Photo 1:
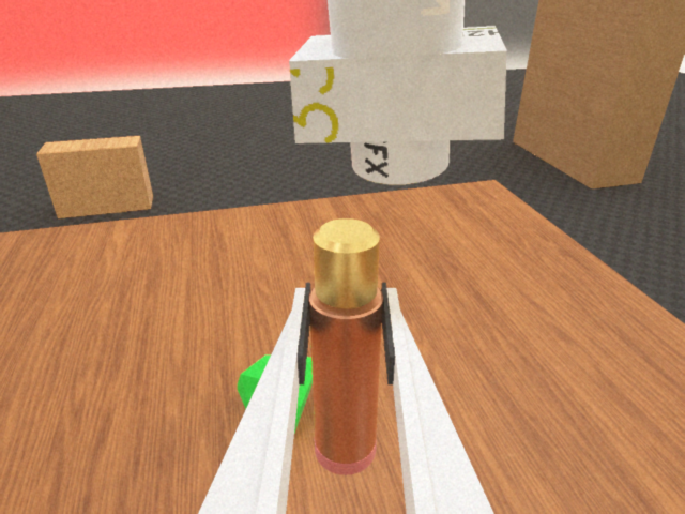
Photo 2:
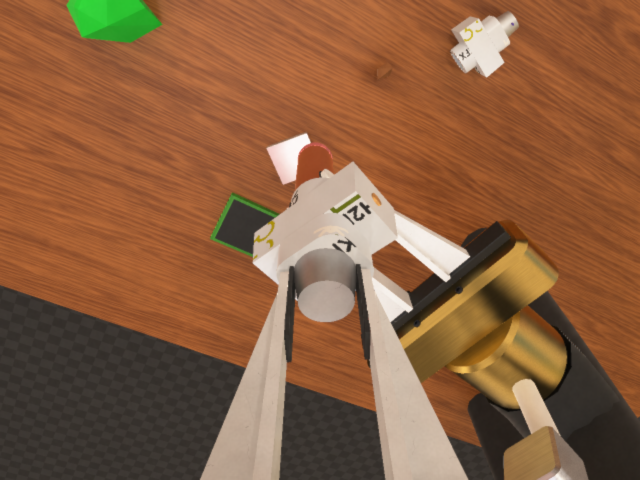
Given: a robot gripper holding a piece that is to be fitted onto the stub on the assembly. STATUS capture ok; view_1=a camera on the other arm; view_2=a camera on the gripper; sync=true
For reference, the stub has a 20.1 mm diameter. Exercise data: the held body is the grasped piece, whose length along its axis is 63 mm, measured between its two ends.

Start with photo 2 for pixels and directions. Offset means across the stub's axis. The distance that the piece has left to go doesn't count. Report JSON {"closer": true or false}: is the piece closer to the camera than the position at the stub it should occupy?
{"closer": true}
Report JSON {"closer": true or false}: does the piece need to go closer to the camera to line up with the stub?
{"closer": false}
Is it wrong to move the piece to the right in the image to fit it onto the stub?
Yes
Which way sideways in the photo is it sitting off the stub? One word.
right
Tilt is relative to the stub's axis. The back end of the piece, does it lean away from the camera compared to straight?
Yes
